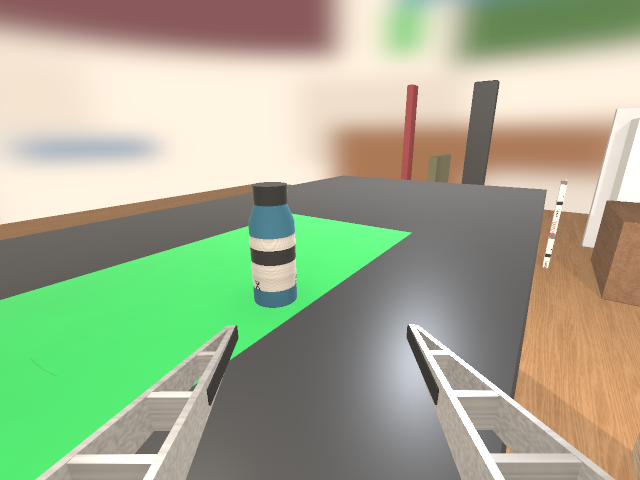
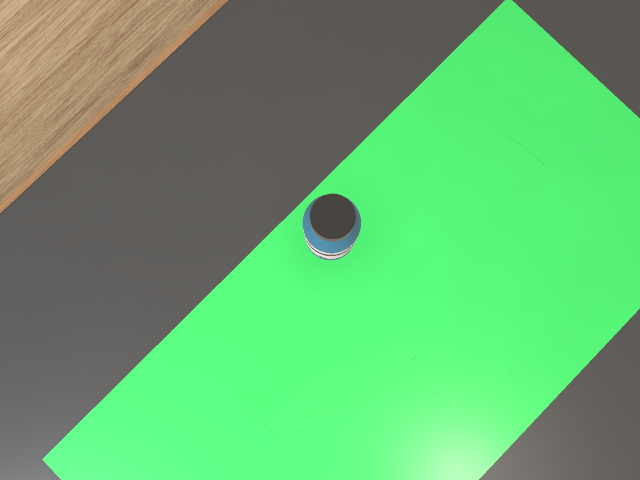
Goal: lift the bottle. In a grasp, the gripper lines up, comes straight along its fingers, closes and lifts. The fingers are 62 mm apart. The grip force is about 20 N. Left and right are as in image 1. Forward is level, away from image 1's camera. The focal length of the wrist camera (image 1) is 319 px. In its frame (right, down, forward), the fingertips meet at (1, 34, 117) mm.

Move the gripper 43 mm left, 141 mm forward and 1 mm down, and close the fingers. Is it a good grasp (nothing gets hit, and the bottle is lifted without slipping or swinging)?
No.
